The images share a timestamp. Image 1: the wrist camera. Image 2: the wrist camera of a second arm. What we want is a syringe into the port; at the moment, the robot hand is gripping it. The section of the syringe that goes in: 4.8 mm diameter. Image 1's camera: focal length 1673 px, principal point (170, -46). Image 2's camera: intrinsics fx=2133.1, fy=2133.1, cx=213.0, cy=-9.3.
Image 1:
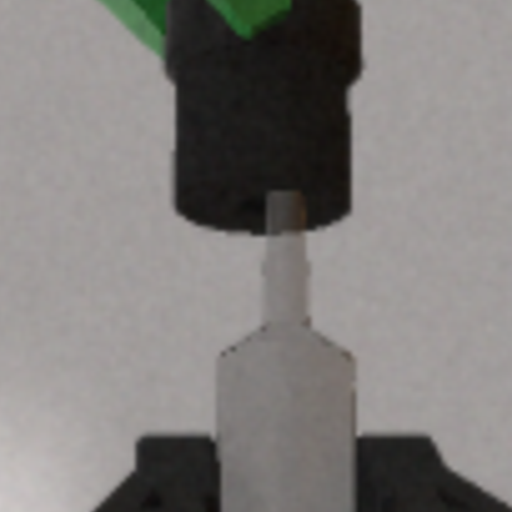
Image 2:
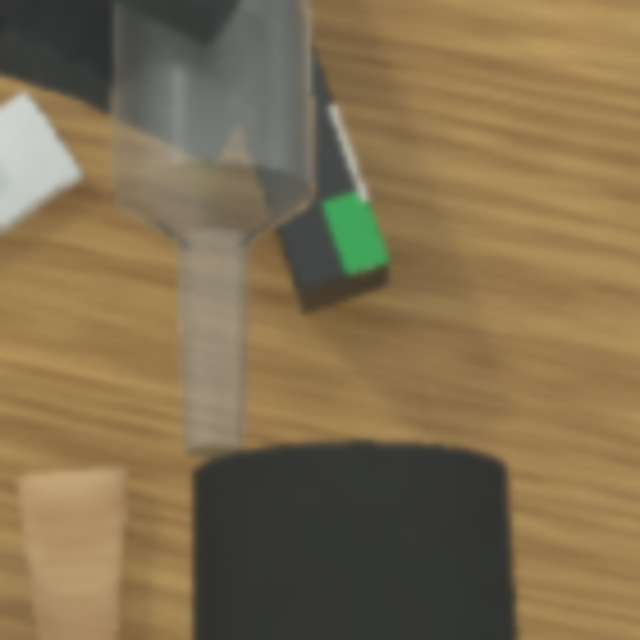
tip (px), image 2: (214, 452)
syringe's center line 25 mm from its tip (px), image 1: (286, 448)
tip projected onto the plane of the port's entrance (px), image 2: (214, 481)
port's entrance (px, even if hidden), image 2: (349, 473)
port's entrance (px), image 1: (262, 206)
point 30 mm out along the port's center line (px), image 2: (335, 17)

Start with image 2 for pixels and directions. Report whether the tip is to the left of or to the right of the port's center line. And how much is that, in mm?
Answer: left, 8.2 mm

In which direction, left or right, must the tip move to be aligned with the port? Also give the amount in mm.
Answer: right, 8.2 mm
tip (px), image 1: (285, 196)
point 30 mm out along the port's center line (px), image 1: (261, 499)
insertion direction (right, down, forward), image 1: [0.03, -0.88, 0.47]
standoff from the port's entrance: 1.8 mm
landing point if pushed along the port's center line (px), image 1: (285, 179)
